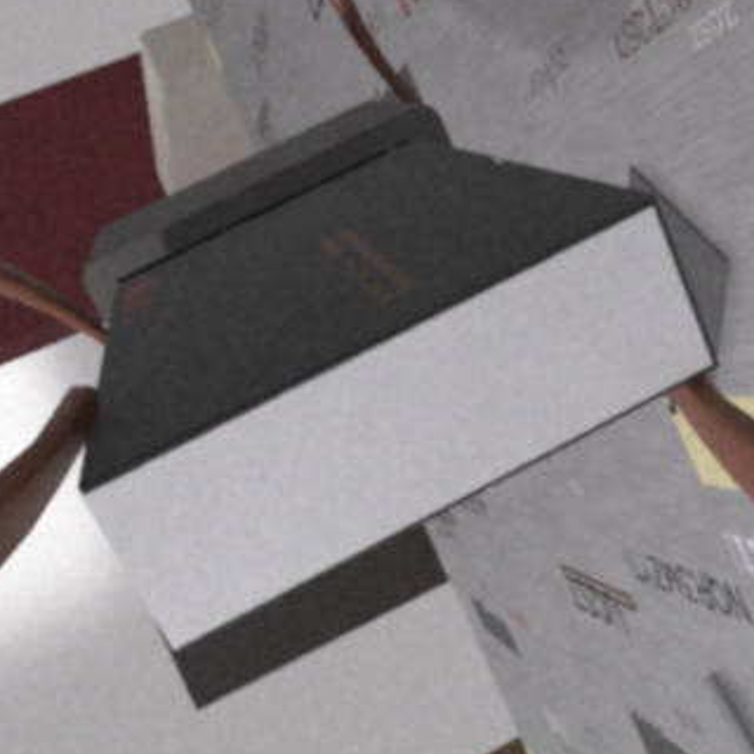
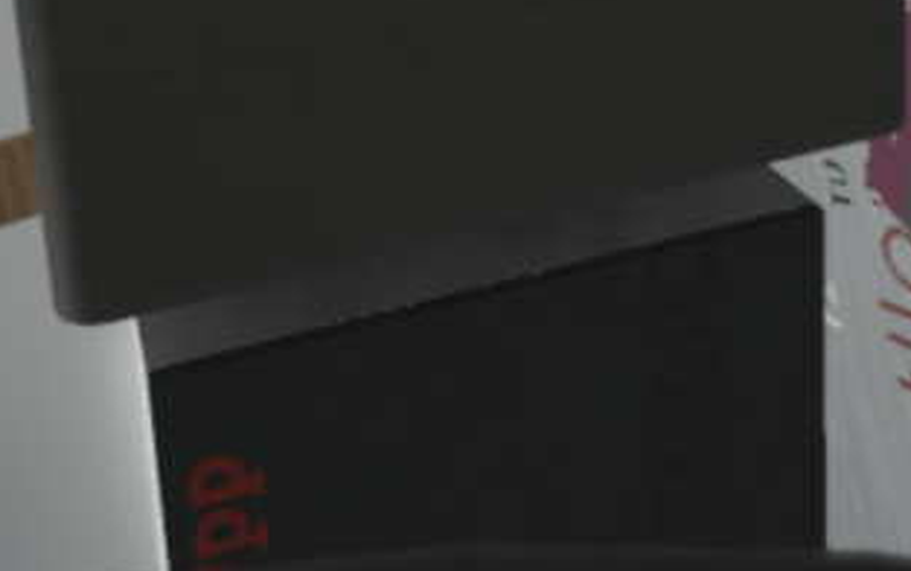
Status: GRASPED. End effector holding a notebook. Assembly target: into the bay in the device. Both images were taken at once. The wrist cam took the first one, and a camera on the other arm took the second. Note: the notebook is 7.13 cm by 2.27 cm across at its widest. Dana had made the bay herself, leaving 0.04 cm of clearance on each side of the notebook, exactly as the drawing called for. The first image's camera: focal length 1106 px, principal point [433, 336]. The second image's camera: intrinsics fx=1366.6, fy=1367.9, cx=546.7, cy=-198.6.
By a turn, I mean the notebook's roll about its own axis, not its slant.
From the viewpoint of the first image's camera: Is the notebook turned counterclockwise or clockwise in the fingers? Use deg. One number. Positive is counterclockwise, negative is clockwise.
+22

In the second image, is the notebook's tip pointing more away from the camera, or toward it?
toward
